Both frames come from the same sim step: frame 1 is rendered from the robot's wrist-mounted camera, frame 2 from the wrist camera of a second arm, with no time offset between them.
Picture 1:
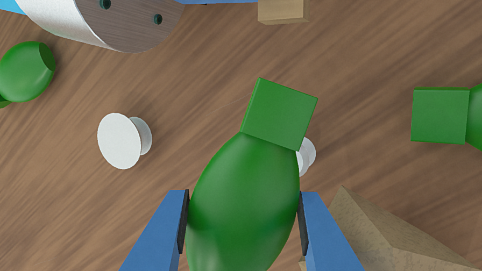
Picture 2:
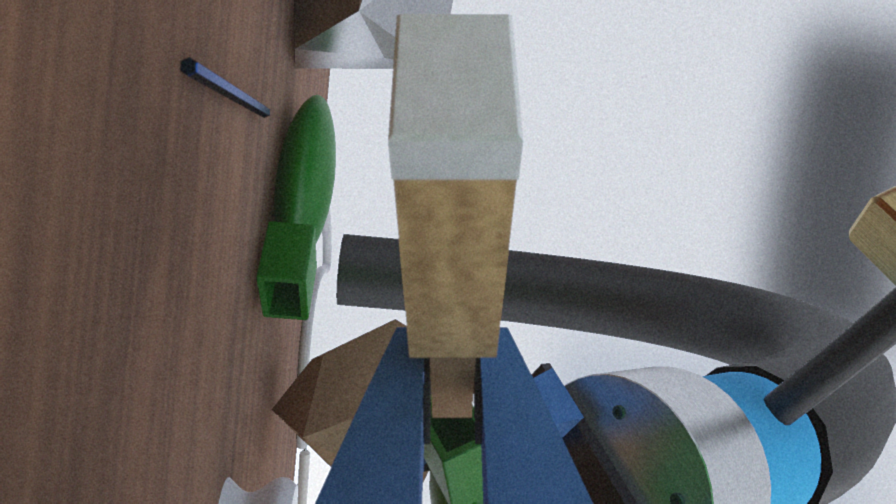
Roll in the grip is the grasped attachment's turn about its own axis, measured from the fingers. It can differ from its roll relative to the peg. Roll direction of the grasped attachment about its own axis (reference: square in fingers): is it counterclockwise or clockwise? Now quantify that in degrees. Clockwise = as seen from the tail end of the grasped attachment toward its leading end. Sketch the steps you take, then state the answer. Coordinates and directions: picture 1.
Across its leading end, its midline runs from (257, 77) to (315, 98)
Square in the fingers, that would run from (257, 77) to (315, 98)
So it's rolled about 0°
Answer: 0°
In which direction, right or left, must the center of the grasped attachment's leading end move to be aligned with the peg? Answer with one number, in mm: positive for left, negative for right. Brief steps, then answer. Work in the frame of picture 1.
Leading end at (286, 87), peg at (283, 21)
Gap along the axis ≈ 24.3 mm
Pushed straight on, it lands at (288, 21)
Its miss has a component of 4.7 px right
Scale that way ≈ 2.74 px/mm
Offset = 4.7 / 2.74 = 1.7 mm
Answer: 1.7
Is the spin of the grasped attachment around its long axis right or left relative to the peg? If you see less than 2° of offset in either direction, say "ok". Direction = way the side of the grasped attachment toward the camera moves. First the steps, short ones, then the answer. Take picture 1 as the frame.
Across its leading end, its midline runs from (257, 77) to (315, 98)
Matched to the peg, that would run from (260, 79) to (315, 97)
So it's rolled about 25° right
Answer: right
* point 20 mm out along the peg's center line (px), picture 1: (282, 76)
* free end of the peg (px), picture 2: (451, 381)
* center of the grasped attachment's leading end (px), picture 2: (449, 418)
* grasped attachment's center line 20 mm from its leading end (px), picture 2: (459, 467)
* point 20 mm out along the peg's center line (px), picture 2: (451, 417)
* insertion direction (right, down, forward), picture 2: [0.00, -0.60, -0.80]
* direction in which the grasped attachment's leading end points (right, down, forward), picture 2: [-0.13, -0.80, -0.59]
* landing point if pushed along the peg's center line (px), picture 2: (450, 375)
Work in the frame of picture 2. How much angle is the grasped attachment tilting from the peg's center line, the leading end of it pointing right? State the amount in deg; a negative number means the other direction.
-8
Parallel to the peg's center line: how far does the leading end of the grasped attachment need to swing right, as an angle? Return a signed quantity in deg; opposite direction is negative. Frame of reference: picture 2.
8
